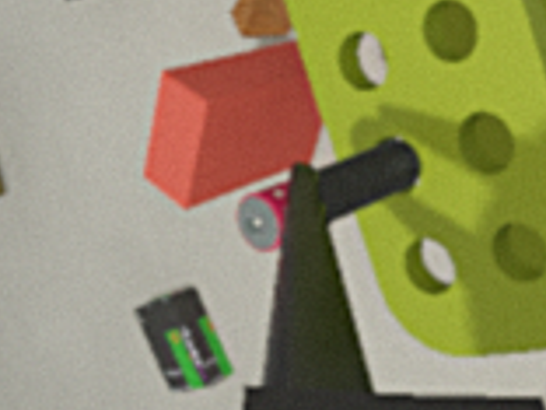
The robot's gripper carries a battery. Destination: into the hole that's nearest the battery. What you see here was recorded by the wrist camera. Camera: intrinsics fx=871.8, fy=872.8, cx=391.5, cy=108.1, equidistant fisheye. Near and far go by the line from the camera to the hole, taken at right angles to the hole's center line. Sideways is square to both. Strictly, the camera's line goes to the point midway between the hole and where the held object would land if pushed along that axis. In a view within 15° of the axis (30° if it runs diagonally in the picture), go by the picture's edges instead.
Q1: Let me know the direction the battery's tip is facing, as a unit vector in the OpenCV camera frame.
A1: [0.56, -0.18, 0.81]
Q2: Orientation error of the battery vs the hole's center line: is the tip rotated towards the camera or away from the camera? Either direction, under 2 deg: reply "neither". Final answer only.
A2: neither
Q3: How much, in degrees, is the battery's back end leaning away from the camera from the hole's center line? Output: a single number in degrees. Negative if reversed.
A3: -1.2
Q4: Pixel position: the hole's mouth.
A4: (395,165)
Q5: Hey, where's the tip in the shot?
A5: (401,163)
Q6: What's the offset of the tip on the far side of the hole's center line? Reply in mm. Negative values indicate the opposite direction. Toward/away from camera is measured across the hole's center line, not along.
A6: -1.9
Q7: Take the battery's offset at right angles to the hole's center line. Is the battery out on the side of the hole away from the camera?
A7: No
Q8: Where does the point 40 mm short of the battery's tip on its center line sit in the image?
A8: (272,217)
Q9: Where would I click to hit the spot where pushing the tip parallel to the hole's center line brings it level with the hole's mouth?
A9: (402,162)
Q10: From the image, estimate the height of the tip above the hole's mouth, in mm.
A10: 0.3 mm
